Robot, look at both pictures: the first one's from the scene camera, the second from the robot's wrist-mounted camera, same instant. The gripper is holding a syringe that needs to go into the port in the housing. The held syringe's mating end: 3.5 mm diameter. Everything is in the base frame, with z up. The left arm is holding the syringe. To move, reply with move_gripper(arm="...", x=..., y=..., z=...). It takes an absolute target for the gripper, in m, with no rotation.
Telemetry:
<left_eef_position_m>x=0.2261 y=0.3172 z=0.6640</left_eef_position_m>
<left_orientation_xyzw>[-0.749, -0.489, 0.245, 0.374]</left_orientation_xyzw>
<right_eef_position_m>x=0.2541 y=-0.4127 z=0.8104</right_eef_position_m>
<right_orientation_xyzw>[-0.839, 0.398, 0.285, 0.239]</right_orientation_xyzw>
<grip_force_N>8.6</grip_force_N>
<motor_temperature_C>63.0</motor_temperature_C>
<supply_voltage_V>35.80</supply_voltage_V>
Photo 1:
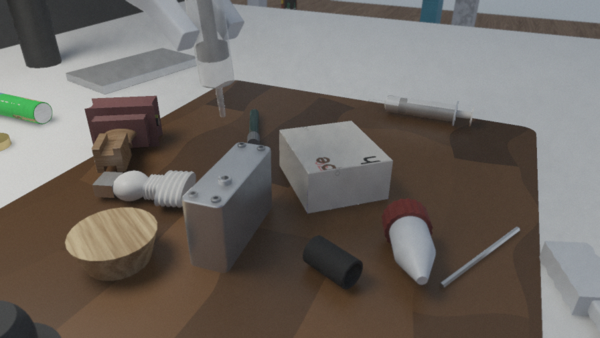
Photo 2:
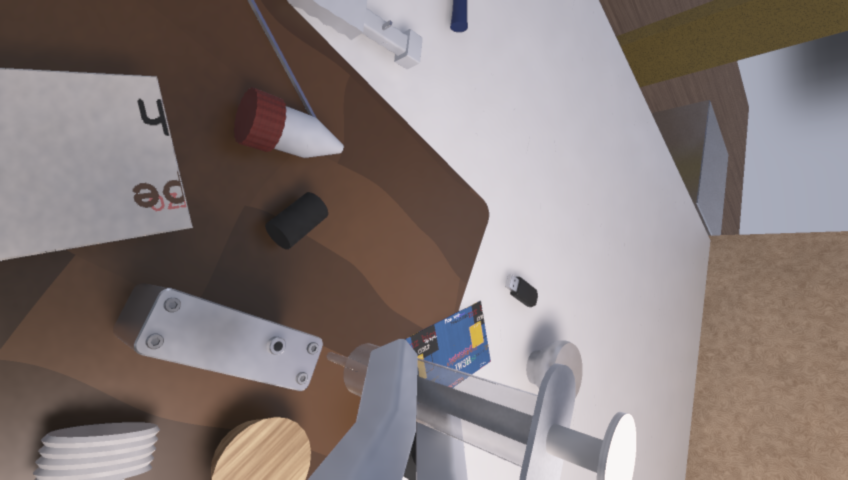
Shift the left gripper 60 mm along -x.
move_gripper(arm="left", x=0.1661, y=0.3172, z=0.6640)
